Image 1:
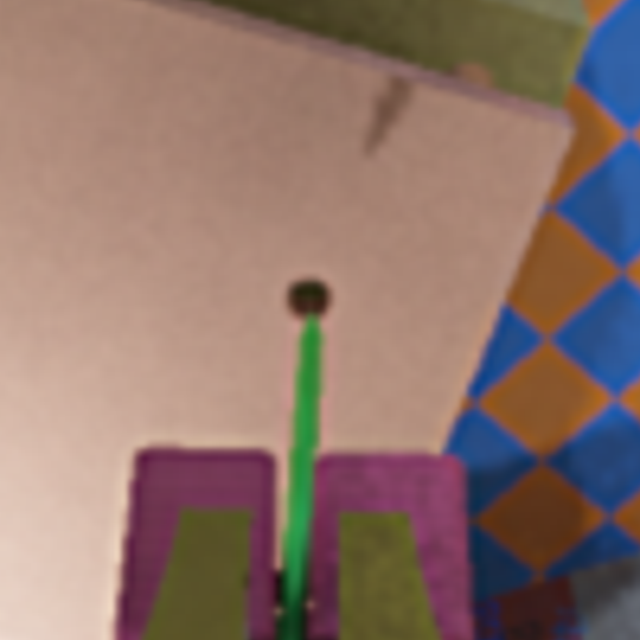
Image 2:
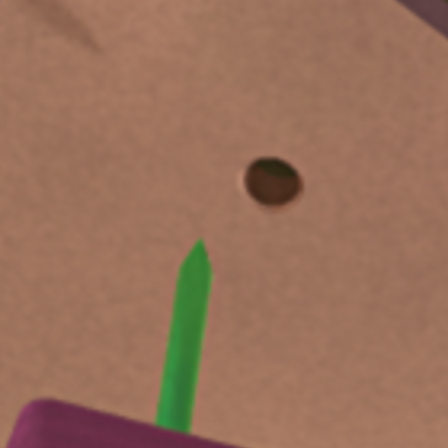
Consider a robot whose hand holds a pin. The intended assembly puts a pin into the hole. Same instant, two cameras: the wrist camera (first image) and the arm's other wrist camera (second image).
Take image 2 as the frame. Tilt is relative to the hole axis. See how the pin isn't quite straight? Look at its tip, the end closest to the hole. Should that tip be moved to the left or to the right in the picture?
Right
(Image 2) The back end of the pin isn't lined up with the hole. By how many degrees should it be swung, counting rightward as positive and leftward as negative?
-7°
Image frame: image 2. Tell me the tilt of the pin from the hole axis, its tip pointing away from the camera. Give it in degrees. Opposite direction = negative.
-2
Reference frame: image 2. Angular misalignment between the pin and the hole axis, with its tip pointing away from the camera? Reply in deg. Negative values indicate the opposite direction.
-2
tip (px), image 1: [313, 316]
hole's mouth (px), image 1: [309, 300]
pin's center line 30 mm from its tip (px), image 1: [294, 578]
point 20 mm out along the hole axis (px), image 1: [306, 424]
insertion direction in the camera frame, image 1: [0.06, -0.53, 0.84]
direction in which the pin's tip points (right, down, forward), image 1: [0.09, -0.63, 0.77]
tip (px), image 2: [200, 240]
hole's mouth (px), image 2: [270, 185]
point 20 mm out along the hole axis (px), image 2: [204, 380]
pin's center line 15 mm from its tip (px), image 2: [175, 411]
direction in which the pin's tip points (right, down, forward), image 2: [0.14, -0.69, 0.71]
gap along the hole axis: 8.5 mm
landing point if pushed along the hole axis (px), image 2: [228, 163]
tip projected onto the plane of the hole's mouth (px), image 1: [314, 267]
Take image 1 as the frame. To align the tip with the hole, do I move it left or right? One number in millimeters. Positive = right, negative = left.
-0.3
